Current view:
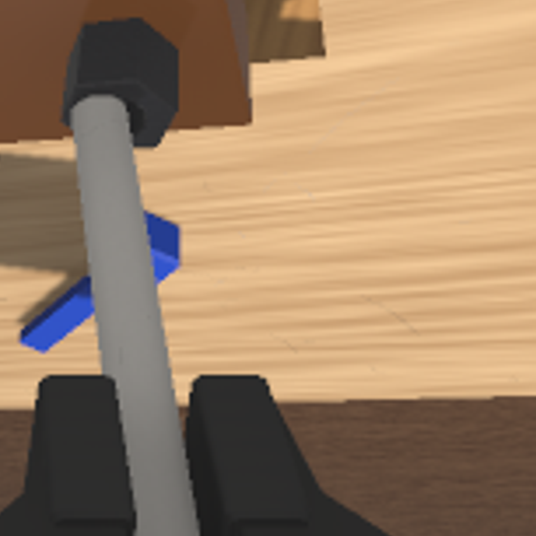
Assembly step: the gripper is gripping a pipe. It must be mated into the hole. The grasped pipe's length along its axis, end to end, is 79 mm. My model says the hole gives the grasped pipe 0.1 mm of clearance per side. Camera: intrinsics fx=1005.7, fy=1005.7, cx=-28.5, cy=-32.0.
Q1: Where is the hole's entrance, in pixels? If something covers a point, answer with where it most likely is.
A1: x=117, y=118
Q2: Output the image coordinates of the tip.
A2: x=98, y=113
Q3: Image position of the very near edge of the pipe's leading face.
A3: x=100, y=95
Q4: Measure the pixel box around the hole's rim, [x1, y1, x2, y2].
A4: [89, 99, 146, 136]
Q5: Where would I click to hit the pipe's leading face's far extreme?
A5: x=97, y=131
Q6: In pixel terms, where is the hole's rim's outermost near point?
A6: x=119, y=99
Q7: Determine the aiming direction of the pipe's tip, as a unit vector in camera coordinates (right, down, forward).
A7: [-0.02, -0.67, 0.74]
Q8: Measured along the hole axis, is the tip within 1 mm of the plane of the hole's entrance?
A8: Yes
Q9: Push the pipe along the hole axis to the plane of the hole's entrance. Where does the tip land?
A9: x=99, y=108
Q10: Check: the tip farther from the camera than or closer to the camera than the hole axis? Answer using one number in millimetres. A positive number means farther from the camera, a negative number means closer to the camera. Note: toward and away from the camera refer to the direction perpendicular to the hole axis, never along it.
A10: -1.6
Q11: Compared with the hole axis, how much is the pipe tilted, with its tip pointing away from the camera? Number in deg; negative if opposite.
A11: -1
